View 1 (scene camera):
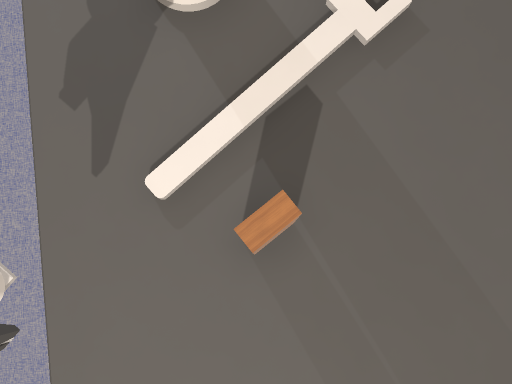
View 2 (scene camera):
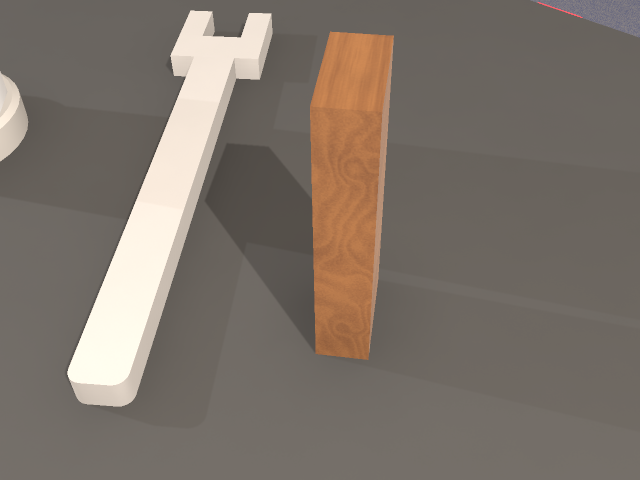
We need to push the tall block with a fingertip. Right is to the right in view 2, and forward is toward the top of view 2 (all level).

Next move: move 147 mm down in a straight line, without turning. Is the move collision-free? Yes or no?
Yes
